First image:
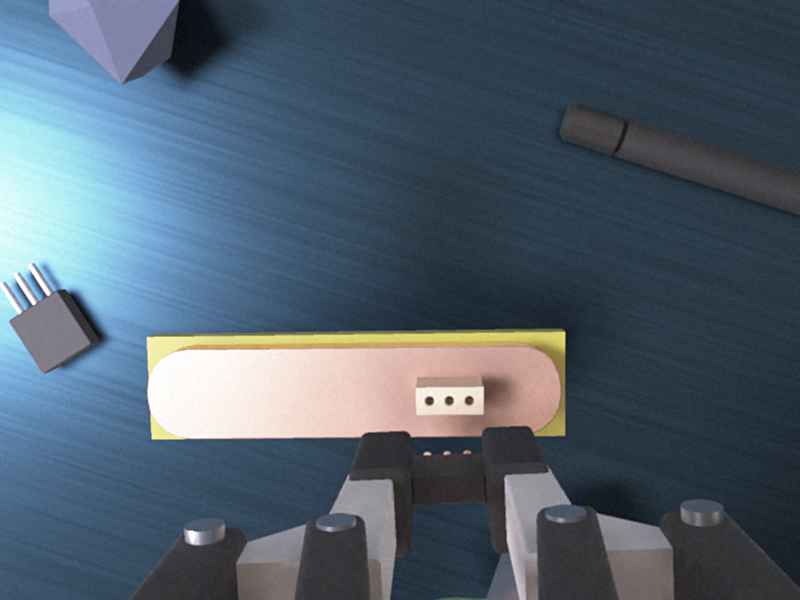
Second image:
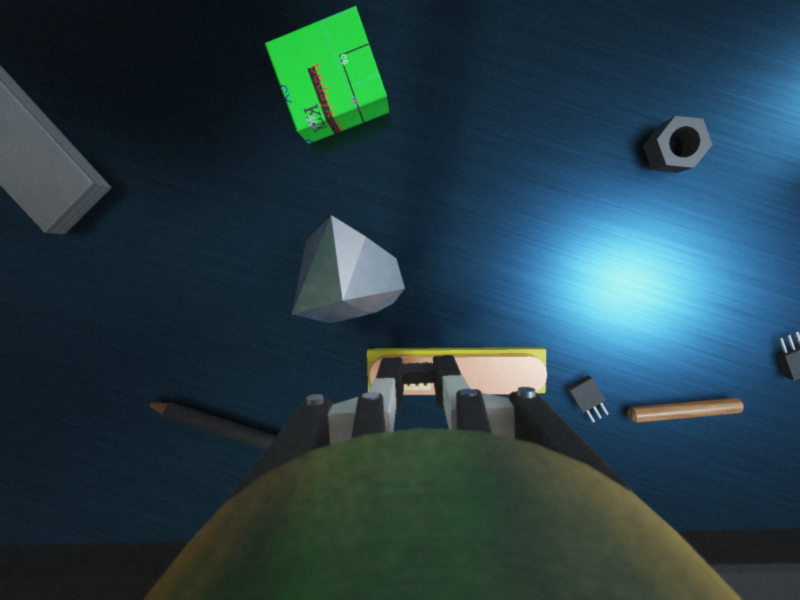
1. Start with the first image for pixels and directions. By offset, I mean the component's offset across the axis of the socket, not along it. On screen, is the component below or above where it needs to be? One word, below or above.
below

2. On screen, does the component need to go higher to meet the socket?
Yes

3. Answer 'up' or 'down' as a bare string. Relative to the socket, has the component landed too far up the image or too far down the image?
down

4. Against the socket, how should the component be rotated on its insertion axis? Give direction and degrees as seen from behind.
Clockwise 2°

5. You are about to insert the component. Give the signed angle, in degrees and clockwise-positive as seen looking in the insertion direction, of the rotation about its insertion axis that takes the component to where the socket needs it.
+2°

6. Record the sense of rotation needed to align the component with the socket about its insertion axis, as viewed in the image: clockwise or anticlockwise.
clockwise
